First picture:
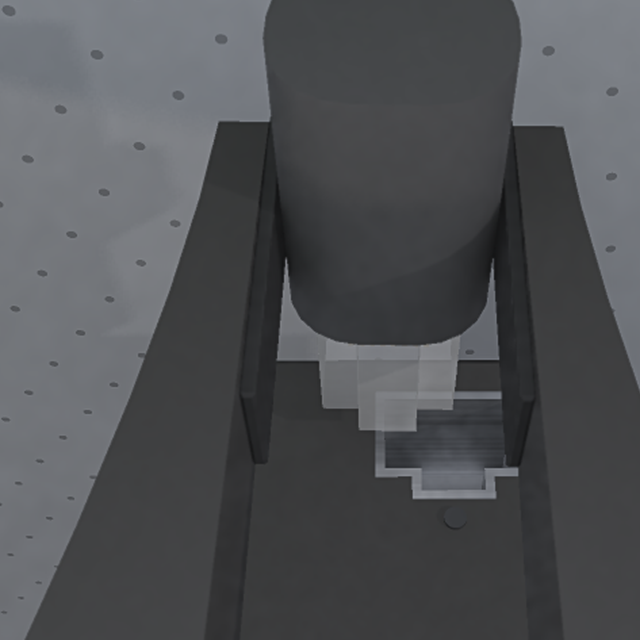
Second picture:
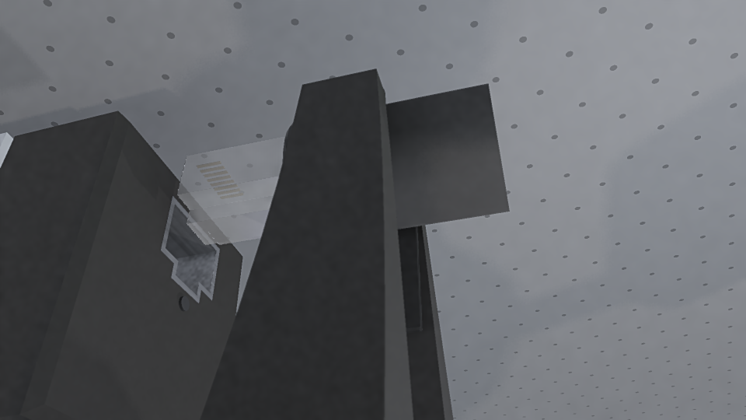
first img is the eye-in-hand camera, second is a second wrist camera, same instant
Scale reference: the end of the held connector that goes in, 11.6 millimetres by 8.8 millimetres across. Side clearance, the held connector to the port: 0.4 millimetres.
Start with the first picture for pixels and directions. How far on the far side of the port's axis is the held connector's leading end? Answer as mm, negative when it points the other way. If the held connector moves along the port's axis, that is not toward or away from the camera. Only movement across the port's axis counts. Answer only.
+2.9
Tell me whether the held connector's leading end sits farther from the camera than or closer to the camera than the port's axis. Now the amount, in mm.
2.9 mm farther
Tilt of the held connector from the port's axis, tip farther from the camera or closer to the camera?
Farther
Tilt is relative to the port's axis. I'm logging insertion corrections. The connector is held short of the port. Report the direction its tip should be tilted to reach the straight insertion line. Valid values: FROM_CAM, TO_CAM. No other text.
TO_CAM
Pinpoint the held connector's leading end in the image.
(388, 379)
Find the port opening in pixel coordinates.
(451, 433)
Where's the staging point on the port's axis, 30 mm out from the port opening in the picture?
(472, 214)
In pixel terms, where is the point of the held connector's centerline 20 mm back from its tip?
(389, 240)
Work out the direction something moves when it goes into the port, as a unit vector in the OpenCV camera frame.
[-0.01, 0.63, 0.77]
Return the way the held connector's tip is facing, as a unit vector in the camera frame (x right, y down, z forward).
[-0.02, 0.61, 0.79]
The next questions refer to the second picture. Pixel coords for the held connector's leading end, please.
(201, 202)
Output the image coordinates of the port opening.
(192, 249)
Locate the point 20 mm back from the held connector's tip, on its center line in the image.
(341, 176)
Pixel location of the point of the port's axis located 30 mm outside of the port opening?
(397, 211)
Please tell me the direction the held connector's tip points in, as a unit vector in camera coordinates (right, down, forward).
[-0.96, 0.16, 0.21]
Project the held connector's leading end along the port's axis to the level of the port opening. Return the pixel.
(175, 207)
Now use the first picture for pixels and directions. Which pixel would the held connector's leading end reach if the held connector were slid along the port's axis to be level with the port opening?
(387, 402)
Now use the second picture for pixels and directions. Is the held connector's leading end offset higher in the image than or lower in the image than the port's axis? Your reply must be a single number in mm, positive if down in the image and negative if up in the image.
-6.3
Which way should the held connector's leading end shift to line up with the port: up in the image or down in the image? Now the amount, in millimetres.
6.3 mm down
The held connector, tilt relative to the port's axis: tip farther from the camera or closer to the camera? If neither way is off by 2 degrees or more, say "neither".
neither
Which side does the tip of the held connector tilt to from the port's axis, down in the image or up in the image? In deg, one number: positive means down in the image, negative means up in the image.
-1.3
